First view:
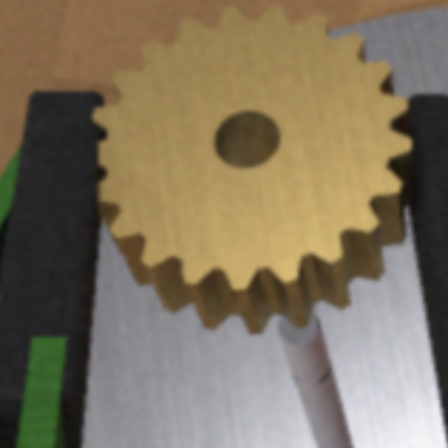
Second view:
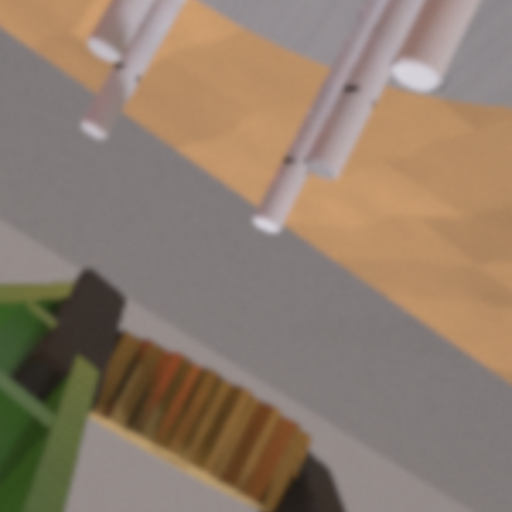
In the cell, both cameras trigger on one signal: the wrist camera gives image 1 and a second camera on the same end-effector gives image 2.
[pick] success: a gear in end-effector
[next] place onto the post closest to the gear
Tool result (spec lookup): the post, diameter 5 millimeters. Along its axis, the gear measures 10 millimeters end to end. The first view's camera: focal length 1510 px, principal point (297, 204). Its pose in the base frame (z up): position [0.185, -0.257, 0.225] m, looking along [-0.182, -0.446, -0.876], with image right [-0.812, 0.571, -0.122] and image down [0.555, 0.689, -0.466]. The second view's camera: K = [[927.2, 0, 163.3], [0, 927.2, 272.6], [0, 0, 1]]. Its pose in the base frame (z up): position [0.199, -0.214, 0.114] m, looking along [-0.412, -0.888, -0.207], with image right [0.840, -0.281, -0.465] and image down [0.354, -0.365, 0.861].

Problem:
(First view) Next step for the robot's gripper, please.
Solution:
It's lined up and straight, so guide it straight on.
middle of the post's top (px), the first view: (298, 326)
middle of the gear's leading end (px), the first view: (261, 193)
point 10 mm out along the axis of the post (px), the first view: (287, 290)
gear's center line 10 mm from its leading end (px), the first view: (247, 140)
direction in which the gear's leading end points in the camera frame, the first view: [0.11, 0.47, 0.88]
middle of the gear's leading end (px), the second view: (206, 385)
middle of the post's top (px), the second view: (320, 170)
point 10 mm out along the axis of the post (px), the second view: (287, 234)
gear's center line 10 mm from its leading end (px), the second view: (168, 456)
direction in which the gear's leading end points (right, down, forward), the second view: [0.47, -0.85, 0.21]
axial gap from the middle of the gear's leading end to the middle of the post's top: 32.5 mm
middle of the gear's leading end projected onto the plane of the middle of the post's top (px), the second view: (317, 168)
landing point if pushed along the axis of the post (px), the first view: (302, 326)
